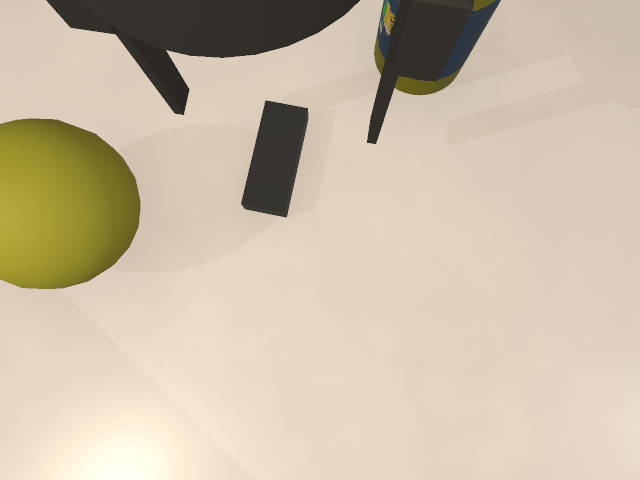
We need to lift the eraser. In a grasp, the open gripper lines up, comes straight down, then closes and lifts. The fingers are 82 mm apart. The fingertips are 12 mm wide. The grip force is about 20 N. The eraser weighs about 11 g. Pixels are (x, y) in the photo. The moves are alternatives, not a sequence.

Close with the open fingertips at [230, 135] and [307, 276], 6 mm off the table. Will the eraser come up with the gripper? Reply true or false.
false

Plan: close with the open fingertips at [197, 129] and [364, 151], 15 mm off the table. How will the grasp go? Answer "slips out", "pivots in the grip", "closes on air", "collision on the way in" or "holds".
closes on air

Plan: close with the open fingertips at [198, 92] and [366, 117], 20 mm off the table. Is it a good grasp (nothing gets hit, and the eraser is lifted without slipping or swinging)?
No.
